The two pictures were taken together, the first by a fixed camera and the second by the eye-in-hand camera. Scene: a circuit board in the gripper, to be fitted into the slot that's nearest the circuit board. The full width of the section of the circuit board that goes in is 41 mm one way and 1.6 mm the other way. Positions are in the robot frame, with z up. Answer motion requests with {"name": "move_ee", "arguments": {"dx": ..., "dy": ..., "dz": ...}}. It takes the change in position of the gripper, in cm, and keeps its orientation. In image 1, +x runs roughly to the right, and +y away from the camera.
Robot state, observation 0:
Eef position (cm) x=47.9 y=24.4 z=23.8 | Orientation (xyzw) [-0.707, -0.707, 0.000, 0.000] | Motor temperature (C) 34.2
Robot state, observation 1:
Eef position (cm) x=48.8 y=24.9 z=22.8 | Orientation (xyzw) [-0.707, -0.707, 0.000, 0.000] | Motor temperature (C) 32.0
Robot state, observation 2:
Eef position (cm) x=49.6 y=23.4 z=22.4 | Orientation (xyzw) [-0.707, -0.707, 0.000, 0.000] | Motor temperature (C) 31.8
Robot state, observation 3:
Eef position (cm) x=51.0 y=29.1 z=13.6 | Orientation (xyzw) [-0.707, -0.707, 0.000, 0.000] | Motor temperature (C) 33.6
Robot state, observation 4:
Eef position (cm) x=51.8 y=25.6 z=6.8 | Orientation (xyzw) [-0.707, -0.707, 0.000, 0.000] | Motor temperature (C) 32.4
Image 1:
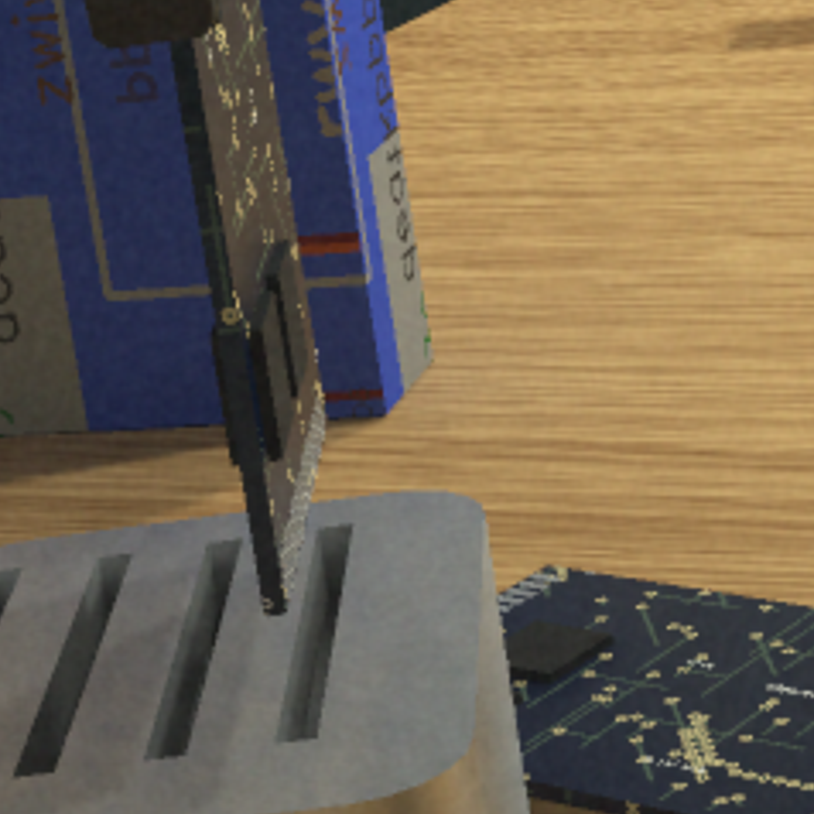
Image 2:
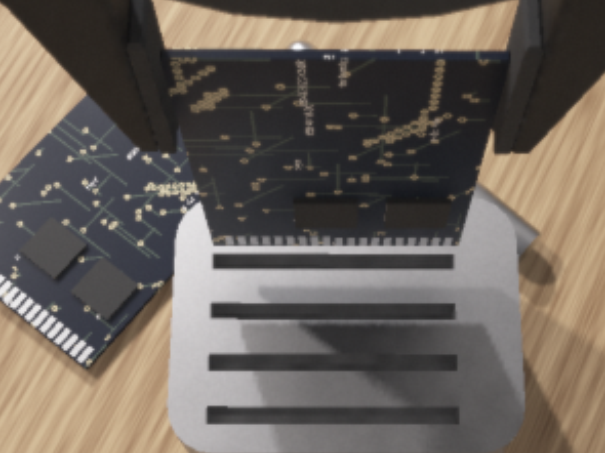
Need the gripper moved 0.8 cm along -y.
{"name": "move_ee", "arguments": {"dx": 0.0, "dy": -0.8, "dz": 0.0}}
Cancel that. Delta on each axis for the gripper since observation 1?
x=3.0 y=0.7 z=-16.0
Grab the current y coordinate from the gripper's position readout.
25.6
